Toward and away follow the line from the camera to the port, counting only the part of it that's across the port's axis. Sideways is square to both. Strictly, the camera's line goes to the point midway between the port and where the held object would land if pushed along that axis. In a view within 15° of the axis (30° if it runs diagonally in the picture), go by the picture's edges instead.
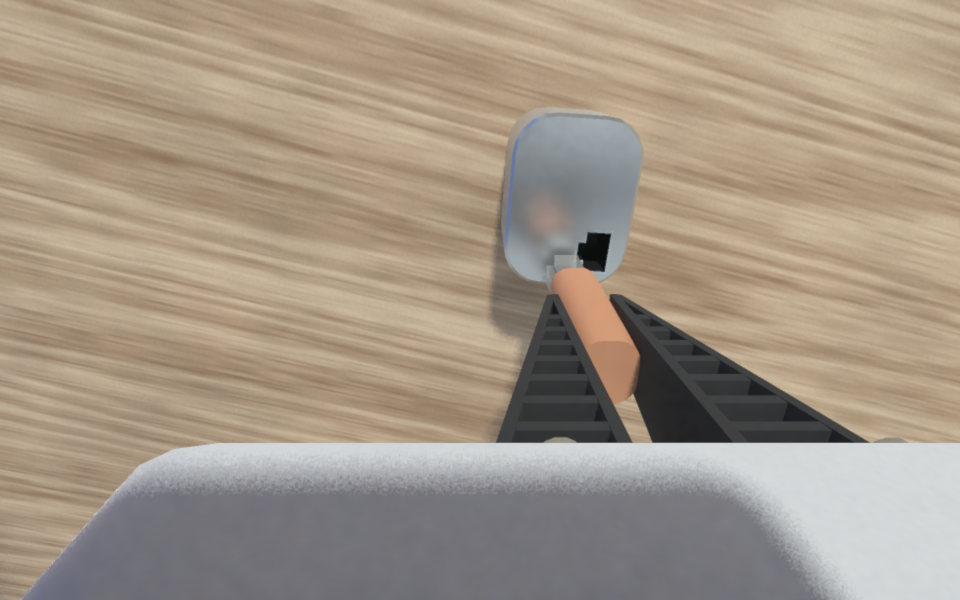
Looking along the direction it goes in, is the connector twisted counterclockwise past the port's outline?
Yes.
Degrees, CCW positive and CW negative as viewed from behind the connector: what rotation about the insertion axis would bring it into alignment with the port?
-4°
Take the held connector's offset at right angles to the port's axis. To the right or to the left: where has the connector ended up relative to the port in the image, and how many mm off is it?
To the left, 11.1 mm
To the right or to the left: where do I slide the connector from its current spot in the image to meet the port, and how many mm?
To the right, 11.1 mm
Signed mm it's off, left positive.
11.1 mm
